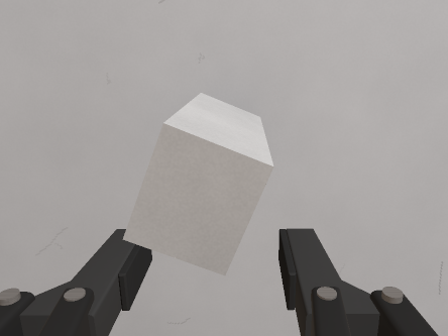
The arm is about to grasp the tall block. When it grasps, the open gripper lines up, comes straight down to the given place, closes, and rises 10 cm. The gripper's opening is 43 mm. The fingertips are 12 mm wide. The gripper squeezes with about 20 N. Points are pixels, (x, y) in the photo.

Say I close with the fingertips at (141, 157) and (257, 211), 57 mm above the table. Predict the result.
It's held firmly, and lifts cleanly.
